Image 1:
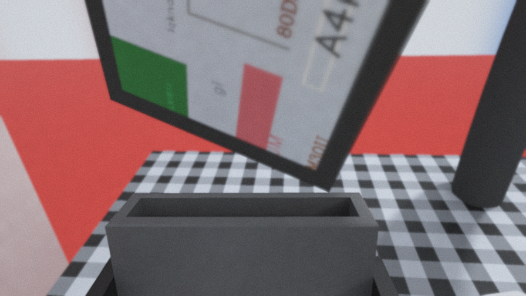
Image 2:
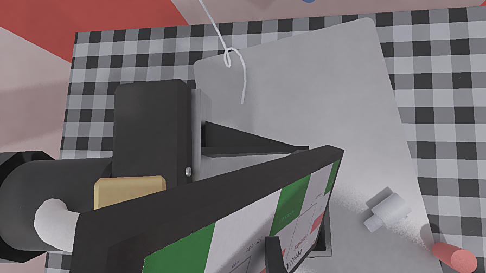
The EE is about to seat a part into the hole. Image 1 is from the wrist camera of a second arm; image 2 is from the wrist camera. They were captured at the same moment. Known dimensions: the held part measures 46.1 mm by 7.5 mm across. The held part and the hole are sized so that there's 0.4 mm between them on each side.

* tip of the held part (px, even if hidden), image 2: (322, 195)
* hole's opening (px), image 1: (243, 206)
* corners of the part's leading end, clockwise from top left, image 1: (116, 101), (135, 85), (333, 167), (325, 190)
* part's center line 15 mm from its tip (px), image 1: (227, 70)
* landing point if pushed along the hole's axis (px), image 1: (226, 206)
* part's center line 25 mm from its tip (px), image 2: (303, 210)
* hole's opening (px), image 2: (314, 201)
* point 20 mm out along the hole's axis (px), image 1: (239, 114)
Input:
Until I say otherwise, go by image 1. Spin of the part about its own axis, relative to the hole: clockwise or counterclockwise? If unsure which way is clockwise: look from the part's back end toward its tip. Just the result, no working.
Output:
clockwise
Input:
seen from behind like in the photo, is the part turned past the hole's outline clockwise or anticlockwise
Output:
clockwise
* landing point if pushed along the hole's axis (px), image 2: (314, 194)
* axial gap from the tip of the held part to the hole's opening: 16 mm
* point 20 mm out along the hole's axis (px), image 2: (324, 204)
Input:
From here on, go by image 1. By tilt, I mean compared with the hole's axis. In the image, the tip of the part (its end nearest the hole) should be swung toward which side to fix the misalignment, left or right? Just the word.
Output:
right
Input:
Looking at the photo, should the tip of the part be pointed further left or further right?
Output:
It should be pointed further right.
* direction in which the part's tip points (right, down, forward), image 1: [-0.14, 0.65, 0.75]
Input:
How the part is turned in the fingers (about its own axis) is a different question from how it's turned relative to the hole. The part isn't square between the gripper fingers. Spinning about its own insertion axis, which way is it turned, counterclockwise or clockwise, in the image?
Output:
clockwise
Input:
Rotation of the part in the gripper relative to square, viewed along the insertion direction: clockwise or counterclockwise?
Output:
Clockwise
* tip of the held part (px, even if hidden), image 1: (222, 133)
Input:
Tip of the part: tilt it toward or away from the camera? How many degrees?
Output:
Toward, 31°
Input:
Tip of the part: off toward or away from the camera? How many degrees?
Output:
Away, 31°
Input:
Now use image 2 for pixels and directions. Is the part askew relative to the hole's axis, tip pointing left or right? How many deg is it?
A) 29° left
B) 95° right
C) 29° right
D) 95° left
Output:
C
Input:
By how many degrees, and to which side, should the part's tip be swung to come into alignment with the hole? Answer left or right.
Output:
29 degrees, left
